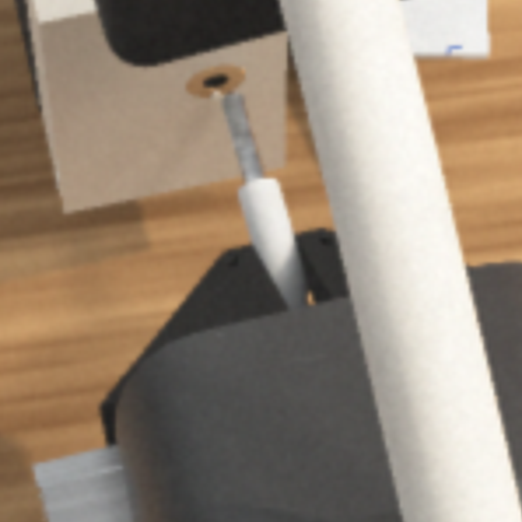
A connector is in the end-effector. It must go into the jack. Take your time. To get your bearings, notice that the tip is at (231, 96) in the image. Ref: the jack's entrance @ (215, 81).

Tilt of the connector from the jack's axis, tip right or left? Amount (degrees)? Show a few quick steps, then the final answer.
Tip at (231, 96)
30 mm back along its center line: (276, 251)
If it were straight, that would be at (272, 251)
The difference has a component of 3.7 px right
At about 6.01 px/mm, that's 3.7 / 6.01 = 0.6 mm
Its tail end leans asin(0.6 / 30) = 1° that way, so its tip points left
Final answer: 1° left
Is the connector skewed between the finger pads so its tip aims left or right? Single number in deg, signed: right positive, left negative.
0
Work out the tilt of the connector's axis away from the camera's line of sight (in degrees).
64
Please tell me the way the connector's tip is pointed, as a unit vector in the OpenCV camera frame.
[-0.24, -0.83, 0.50]
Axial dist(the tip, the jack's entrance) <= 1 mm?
no
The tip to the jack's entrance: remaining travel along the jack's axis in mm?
3.0 mm
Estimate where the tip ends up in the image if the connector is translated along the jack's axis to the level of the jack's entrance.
(227, 81)
